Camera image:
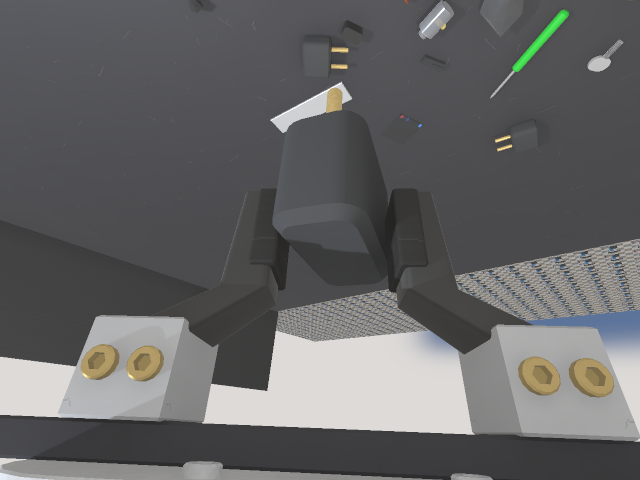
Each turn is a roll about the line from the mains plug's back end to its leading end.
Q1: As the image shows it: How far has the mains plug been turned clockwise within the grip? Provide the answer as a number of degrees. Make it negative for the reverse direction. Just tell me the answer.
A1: -17
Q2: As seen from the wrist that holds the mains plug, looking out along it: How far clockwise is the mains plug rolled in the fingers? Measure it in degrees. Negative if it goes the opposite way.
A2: -17
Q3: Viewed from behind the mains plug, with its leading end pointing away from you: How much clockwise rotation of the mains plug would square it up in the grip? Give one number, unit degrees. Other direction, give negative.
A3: 17
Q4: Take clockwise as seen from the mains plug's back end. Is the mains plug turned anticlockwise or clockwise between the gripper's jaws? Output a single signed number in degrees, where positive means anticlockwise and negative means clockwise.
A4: 17
